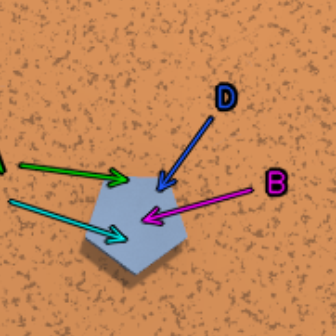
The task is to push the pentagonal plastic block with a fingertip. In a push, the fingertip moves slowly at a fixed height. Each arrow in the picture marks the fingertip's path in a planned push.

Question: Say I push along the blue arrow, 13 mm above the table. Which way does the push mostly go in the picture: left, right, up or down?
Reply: down

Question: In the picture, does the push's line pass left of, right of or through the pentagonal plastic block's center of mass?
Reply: Through it

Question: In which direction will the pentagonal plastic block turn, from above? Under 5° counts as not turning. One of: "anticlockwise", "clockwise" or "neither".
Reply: neither
